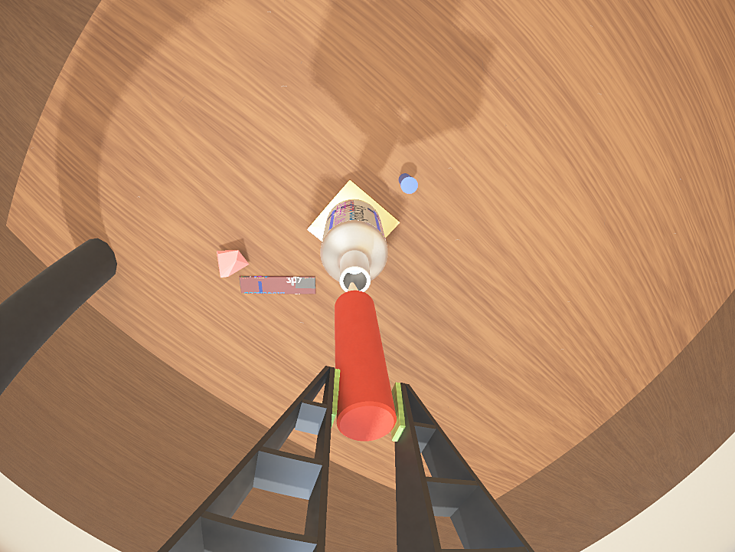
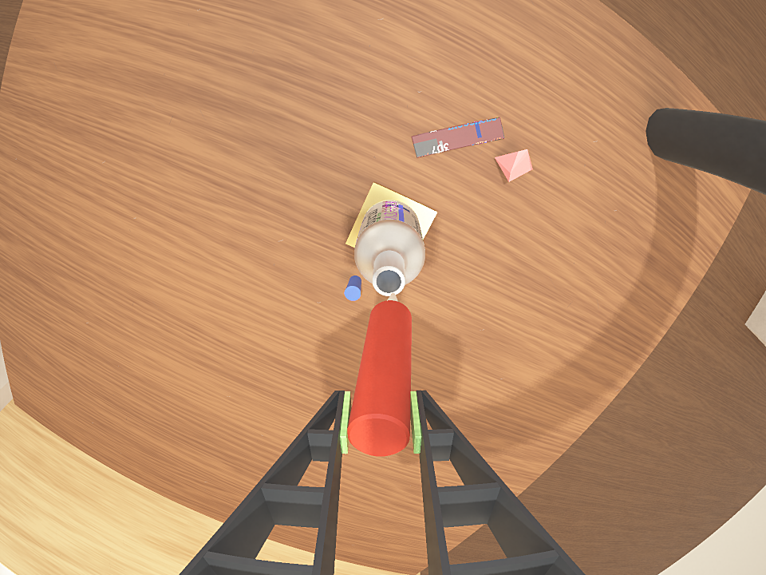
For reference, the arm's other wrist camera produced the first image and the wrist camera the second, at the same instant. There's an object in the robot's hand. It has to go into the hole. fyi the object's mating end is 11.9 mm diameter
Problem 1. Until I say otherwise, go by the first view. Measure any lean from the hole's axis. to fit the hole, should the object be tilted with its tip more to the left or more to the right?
right

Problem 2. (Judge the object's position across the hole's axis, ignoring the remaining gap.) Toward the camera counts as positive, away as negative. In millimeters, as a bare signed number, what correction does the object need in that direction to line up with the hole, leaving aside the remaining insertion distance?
-3.3

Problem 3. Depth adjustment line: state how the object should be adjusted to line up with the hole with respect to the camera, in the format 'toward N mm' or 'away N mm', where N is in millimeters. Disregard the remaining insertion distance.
away 3.3 mm

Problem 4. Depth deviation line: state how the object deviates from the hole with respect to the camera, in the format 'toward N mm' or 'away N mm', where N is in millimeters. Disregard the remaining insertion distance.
toward 3.3 mm

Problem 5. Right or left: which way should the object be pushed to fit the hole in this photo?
It should be pushed to the right.
